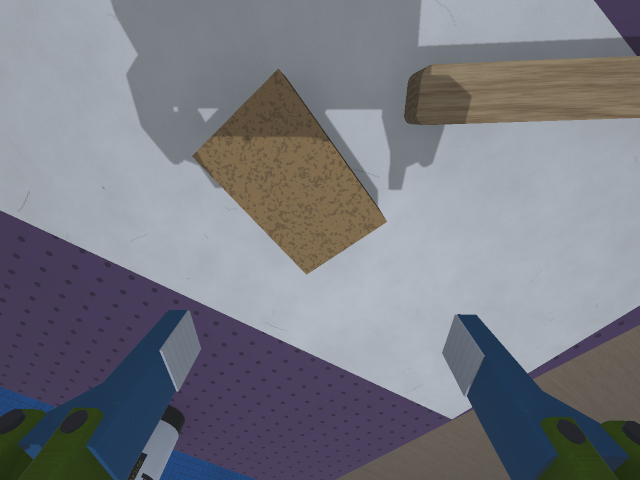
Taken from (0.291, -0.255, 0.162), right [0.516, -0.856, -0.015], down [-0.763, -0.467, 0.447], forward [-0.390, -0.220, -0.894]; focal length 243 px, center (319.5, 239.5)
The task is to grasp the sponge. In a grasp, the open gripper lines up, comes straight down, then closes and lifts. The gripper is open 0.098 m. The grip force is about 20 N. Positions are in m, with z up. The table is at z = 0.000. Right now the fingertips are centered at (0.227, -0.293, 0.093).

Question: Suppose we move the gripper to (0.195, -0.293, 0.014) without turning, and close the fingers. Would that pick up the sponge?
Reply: No

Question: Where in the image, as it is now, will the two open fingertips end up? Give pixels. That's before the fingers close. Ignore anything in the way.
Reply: (233, 273) and (367, 275)
